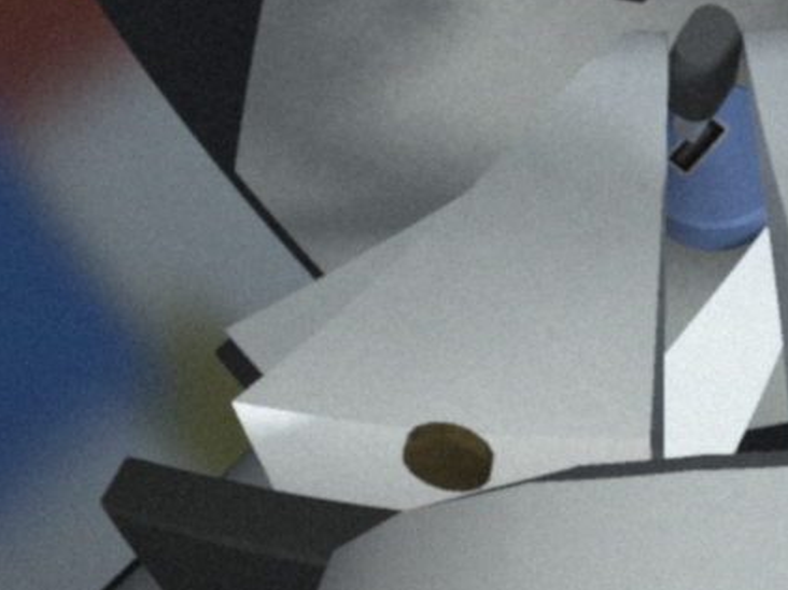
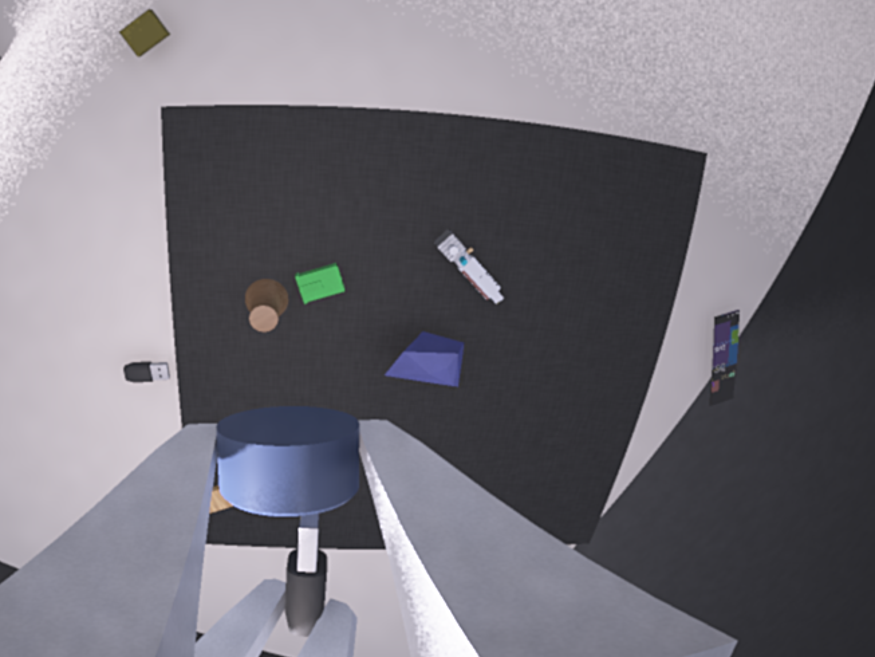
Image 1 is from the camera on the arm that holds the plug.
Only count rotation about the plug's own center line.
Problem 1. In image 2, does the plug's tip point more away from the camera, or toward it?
toward

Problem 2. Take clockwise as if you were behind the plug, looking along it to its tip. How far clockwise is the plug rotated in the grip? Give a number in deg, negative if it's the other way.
31.4

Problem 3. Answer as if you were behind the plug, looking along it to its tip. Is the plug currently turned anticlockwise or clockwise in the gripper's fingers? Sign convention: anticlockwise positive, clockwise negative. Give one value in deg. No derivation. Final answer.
-31.4

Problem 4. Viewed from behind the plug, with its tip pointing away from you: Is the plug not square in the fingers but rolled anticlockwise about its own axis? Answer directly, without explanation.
no

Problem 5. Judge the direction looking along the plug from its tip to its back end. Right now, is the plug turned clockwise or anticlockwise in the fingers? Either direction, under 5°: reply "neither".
anticlockwise
